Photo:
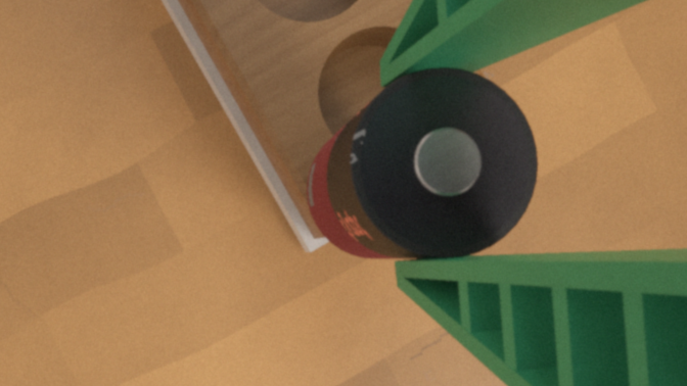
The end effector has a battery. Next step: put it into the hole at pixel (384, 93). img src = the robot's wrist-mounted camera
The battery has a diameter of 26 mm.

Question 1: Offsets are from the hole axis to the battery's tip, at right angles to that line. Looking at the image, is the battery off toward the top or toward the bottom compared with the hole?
It's off toward the bottom of the image.
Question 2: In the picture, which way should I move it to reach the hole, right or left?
right
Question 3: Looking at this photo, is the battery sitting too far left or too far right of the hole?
It's sitting too far left.
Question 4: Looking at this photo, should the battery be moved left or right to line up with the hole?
It should be moved right.
